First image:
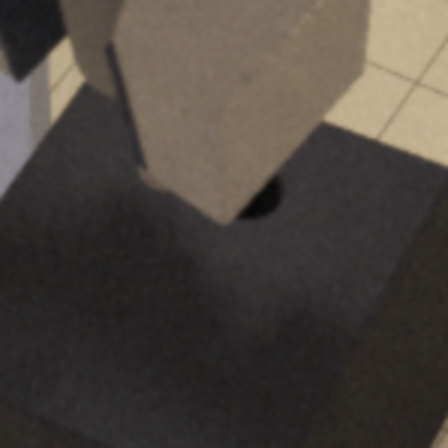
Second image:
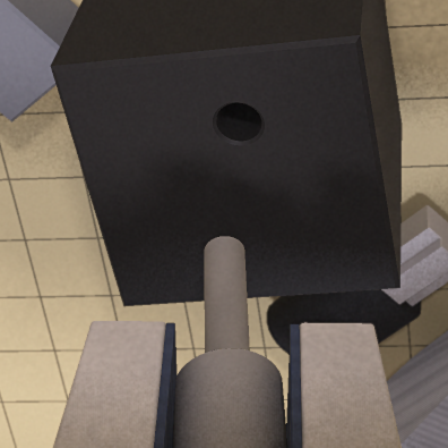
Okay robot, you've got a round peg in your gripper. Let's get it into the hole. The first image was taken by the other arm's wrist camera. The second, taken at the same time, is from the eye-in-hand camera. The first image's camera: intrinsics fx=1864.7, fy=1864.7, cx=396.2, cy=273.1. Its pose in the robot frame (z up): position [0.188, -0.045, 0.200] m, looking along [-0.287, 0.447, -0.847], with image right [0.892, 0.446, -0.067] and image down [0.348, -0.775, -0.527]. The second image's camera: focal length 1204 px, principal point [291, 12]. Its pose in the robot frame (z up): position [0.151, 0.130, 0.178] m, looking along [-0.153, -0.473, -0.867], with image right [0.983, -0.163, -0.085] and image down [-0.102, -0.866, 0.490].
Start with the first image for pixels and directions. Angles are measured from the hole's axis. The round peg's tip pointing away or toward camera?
away
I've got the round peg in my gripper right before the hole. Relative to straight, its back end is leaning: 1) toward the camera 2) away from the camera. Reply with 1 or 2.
1
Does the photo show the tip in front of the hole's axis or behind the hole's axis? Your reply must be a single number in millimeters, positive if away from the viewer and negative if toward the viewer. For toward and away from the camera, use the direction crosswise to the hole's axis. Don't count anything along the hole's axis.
-5.6
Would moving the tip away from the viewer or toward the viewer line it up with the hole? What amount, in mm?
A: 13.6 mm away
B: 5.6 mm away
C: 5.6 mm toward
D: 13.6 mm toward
B
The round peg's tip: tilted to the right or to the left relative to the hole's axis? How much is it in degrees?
left, 3.8°
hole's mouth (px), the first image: [250, 191]
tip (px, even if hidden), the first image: [167, 169]
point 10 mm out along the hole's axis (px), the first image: [236, 134]
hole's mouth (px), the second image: [238, 123]
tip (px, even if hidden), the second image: [224, 248]
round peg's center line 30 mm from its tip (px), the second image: [230, 438]
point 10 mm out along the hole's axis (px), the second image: [229, 168]
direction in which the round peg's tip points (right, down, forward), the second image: [-0.07, -0.52, 0.85]
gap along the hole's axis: 14.9 mm
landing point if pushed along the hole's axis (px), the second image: [238, 178]
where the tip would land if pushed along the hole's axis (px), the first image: [192, 253]
